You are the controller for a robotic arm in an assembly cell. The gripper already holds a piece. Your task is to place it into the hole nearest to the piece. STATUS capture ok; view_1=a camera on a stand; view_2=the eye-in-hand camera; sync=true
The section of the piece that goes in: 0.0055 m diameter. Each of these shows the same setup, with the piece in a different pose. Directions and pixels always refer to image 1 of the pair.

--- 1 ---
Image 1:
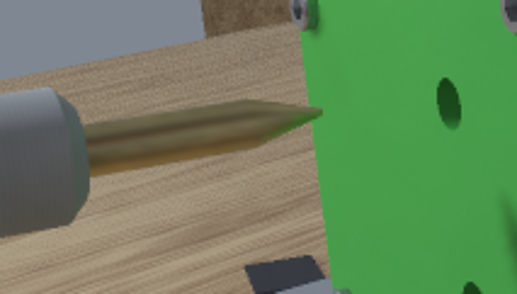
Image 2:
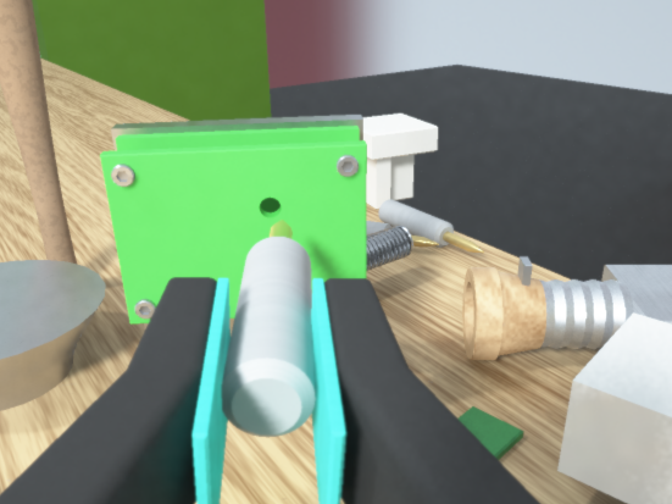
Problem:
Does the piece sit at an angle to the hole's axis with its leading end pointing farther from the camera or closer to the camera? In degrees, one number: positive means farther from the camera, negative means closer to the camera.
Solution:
-2

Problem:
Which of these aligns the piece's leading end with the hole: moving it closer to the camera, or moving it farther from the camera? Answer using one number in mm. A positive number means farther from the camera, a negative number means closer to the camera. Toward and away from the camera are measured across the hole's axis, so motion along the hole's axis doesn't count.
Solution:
3.6

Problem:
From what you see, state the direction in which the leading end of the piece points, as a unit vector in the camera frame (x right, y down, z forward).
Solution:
[0.90, -0.11, 0.43]

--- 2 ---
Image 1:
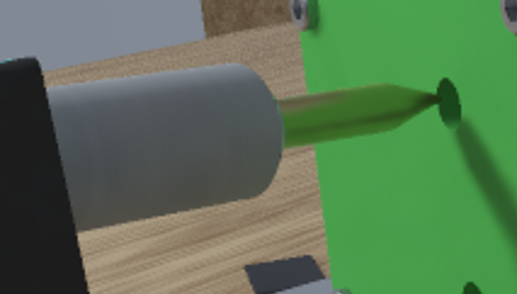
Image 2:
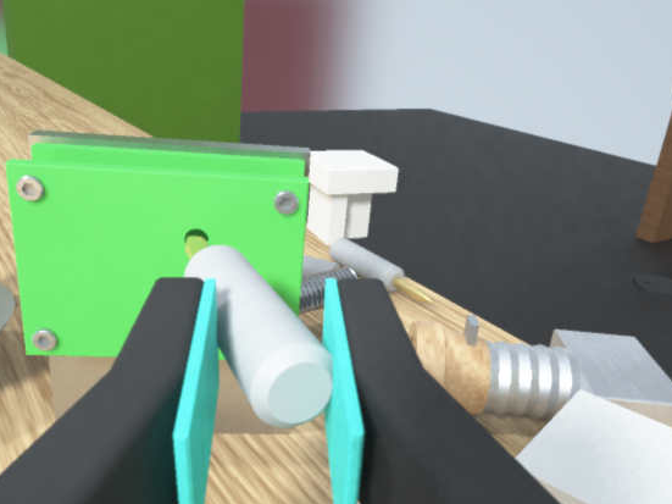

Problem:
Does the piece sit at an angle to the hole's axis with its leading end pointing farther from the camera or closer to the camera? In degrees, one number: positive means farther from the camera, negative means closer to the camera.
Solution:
18

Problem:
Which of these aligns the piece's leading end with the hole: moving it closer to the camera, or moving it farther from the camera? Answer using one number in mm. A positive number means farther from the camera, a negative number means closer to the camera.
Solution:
-1.6

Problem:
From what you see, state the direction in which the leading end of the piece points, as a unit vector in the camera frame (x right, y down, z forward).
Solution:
[0.70, -0.05, 0.71]
